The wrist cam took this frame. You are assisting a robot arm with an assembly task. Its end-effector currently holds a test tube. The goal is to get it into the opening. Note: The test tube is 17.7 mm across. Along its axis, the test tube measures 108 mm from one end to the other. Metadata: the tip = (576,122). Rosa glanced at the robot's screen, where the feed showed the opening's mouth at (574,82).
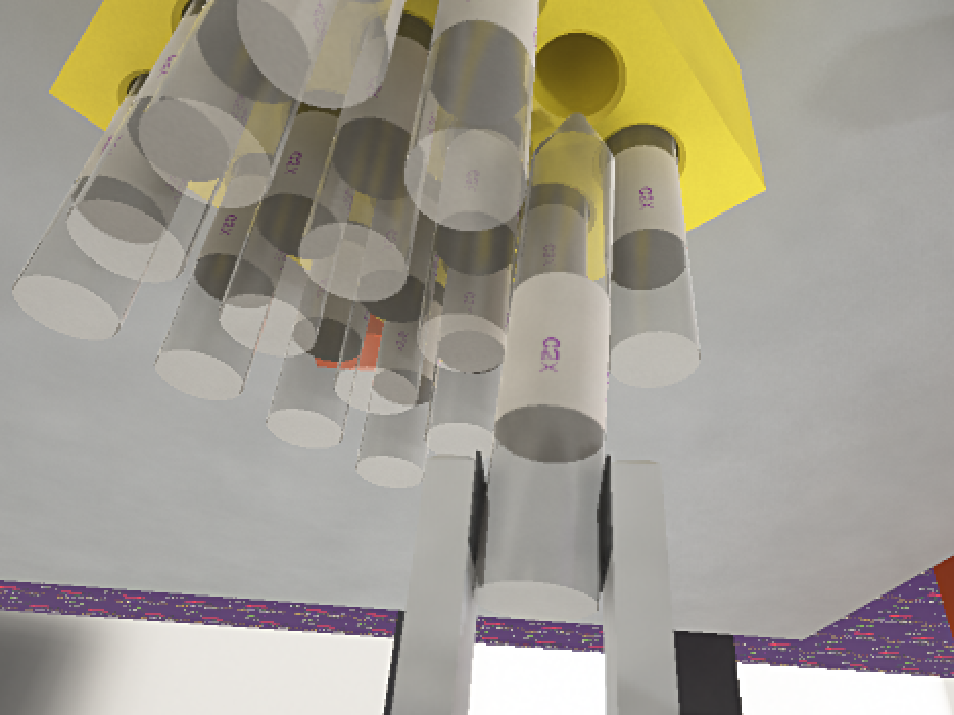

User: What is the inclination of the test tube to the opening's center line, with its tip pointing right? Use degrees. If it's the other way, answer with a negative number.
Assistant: 3

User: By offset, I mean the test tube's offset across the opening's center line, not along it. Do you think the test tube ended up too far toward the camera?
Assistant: No

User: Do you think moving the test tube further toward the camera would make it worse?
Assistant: No

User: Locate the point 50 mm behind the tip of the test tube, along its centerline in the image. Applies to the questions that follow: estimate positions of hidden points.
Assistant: (561,291)

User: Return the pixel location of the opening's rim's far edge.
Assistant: (574,123)

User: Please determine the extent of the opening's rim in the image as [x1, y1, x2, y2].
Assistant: [529, 36, 619, 123]

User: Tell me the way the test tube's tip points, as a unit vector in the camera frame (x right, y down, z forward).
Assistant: [0.10, -0.85, 0.51]

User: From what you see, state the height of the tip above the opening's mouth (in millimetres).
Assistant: 3.7 mm

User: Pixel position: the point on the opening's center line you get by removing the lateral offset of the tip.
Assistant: (574,92)

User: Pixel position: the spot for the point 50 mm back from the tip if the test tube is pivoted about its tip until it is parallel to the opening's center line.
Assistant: (576,289)

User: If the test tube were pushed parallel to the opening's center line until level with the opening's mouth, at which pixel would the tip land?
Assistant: (576,112)
